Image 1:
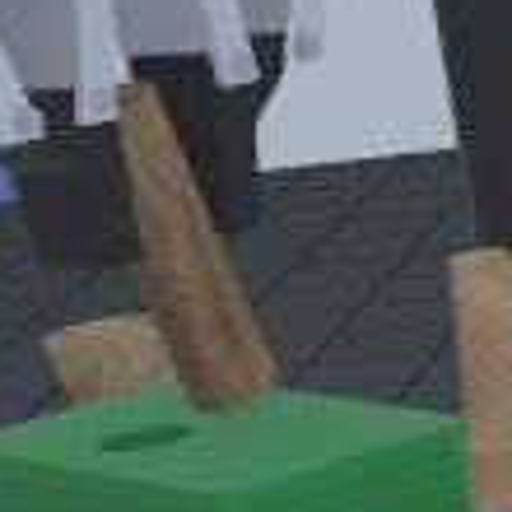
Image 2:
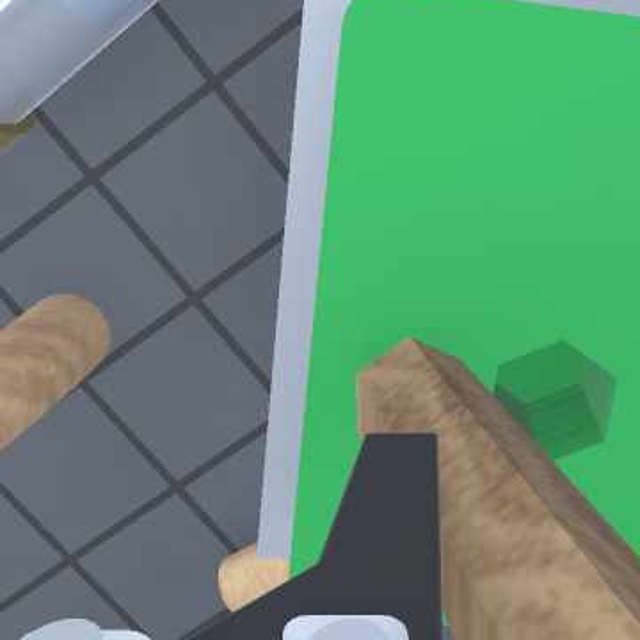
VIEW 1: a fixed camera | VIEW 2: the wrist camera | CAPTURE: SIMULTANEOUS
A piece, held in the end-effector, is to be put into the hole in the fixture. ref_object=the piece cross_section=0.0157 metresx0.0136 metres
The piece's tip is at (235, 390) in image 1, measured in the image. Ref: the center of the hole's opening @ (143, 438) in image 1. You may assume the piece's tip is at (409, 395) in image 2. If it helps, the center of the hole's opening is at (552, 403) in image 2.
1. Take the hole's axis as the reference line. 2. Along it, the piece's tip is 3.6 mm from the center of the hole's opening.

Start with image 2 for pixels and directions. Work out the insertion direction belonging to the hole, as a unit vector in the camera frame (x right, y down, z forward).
[0.00, -0.24, 0.97]
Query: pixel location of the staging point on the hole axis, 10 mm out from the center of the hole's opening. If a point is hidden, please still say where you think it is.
(565, 443)
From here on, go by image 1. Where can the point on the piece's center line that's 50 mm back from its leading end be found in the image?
(122, 134)
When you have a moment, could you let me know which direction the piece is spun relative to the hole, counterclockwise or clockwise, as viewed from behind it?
Counterclockwise
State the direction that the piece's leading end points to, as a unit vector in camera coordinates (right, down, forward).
[0.34, 0.82, 0.46]
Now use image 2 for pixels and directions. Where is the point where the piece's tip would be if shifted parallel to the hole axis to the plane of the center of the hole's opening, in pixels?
(410, 382)
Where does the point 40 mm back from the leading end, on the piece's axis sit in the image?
(556, 614)
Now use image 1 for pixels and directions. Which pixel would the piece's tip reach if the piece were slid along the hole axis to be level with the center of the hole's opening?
(238, 411)
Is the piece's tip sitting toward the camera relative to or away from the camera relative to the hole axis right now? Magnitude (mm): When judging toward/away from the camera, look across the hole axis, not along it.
Away, 9.2 mm
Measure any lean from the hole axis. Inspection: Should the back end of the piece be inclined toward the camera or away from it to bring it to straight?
The back end should be inclined 12° away from the camera.
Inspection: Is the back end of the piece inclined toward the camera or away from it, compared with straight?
The back end is inclined 12° toward the camera.
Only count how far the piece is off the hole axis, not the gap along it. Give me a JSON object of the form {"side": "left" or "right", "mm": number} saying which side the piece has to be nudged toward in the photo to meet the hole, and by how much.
{"side": "left", "mm": 16.6}
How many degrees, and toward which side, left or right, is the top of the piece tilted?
13 degrees, left
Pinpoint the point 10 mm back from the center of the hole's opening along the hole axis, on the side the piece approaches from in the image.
(133, 380)
